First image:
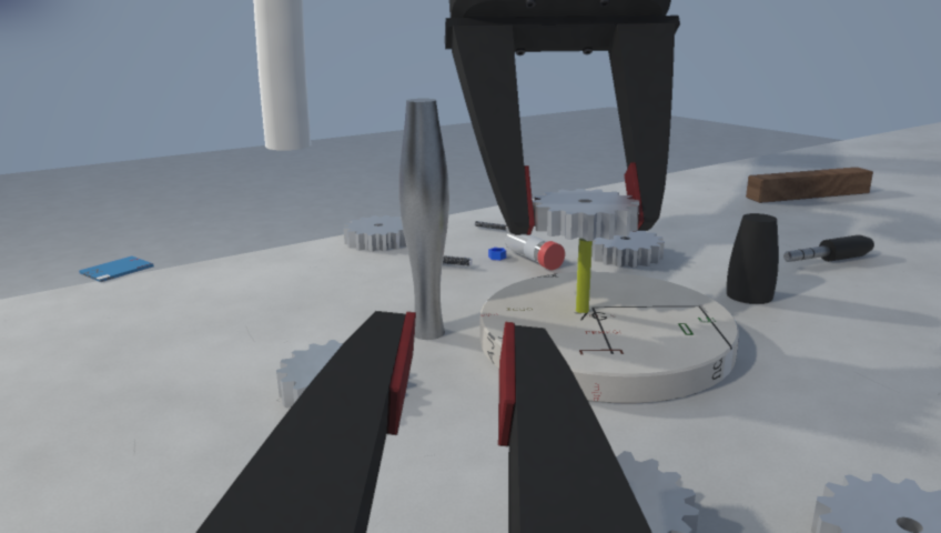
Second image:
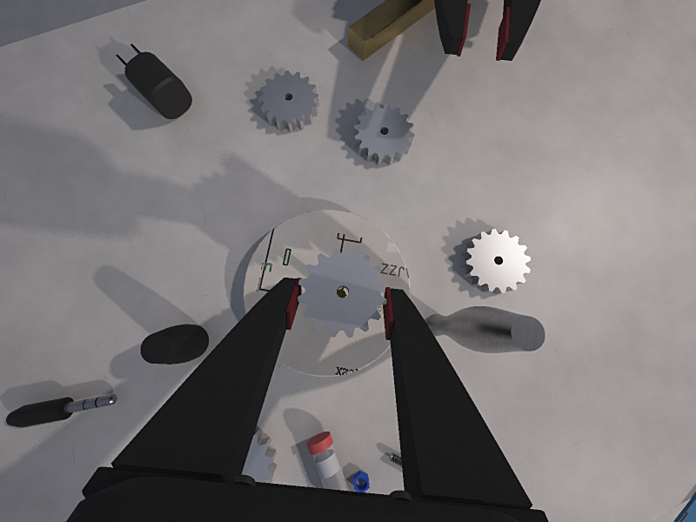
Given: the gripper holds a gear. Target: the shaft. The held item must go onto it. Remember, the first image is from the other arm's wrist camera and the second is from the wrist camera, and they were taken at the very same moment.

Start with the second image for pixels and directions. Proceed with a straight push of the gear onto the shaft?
No. Shift the gear 1 mm to the left. Then slide it straight on.
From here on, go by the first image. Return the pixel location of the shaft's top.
(585, 239)
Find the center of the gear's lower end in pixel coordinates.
(584, 225)
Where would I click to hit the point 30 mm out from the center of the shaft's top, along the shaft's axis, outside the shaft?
(588, 171)
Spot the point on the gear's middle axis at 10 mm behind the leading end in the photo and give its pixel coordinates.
(585, 202)
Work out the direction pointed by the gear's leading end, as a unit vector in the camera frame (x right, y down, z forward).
[0.02, 0.94, 0.33]
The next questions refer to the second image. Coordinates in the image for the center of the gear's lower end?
(342, 293)
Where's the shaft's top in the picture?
(340, 294)
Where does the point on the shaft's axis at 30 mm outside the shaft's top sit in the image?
(340, 290)
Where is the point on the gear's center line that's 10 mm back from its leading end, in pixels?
(342, 291)
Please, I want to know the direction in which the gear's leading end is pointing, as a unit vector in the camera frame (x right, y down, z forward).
[-0.03, 0.17, 0.99]
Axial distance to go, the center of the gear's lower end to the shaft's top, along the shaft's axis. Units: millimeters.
7 mm
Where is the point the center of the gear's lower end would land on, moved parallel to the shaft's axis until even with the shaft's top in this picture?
(342, 294)
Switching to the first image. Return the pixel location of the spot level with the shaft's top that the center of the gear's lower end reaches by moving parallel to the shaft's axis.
(583, 239)
